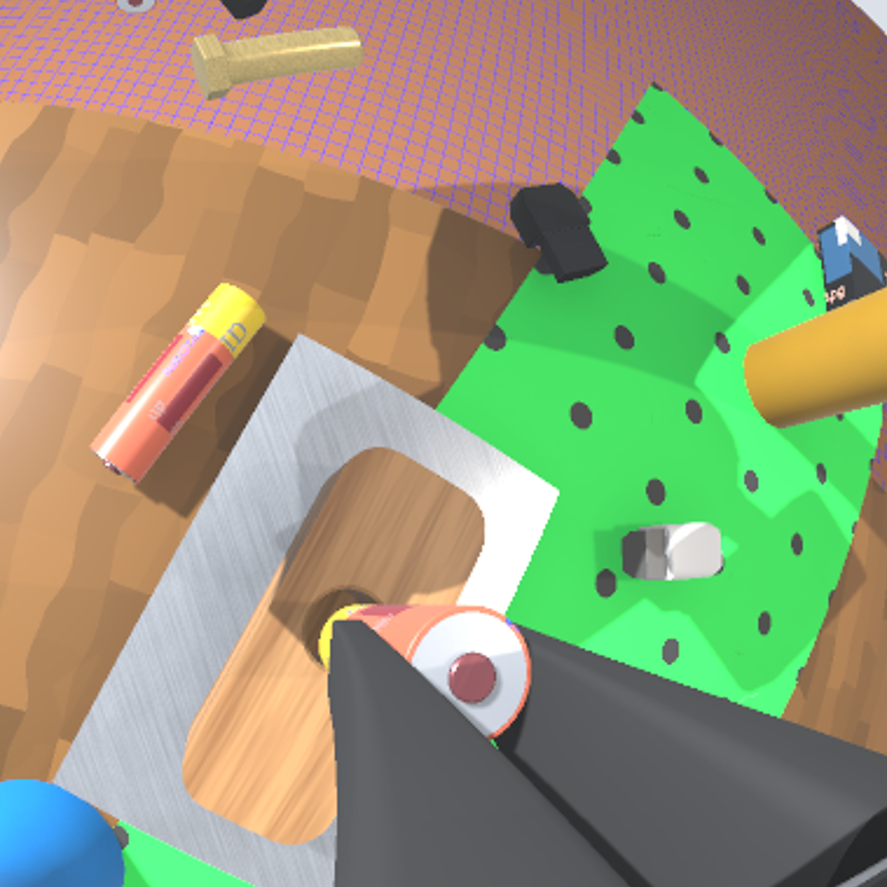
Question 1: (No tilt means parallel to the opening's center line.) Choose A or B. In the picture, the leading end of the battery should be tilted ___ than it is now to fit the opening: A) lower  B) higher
B
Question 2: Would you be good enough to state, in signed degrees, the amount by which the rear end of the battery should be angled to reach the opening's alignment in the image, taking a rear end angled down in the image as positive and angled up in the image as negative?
+3°
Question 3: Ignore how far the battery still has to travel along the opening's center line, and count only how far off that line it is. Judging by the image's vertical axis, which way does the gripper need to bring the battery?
Up
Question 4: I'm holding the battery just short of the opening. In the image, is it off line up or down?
down
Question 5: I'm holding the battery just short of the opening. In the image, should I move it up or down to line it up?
up
